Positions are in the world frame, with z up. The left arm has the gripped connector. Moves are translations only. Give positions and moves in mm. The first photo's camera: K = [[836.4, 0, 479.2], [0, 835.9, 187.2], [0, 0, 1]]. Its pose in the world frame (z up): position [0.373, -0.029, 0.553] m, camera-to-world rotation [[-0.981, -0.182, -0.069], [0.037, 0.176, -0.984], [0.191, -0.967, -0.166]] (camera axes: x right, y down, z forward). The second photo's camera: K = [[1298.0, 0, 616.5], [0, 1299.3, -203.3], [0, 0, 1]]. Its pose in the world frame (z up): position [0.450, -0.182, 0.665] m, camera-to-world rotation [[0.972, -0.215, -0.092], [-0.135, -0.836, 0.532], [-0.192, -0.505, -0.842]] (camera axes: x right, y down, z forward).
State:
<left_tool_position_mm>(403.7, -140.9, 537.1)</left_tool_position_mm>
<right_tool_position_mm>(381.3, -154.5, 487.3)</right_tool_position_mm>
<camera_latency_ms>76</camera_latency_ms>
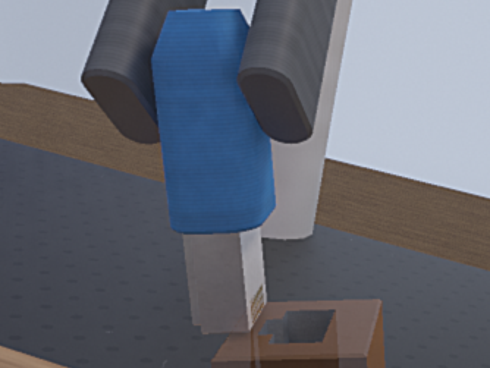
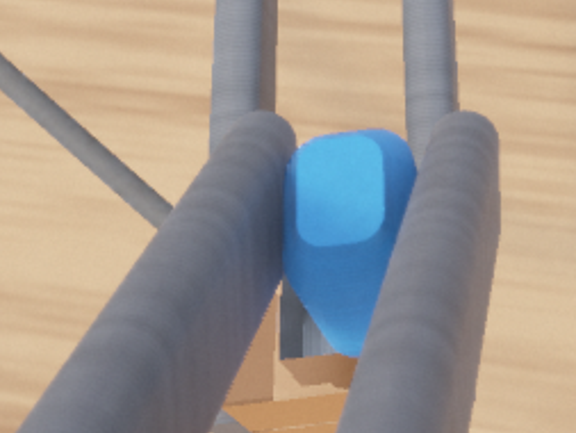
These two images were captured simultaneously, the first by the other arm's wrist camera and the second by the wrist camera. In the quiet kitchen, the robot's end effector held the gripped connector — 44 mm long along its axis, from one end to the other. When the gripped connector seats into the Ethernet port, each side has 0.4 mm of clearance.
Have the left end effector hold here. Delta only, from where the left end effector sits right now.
(0.0, 0.0, 0.0)
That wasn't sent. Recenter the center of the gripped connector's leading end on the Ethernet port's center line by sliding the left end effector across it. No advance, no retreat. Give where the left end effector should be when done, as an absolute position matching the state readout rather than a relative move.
(393.6, -138.0, 539.2)
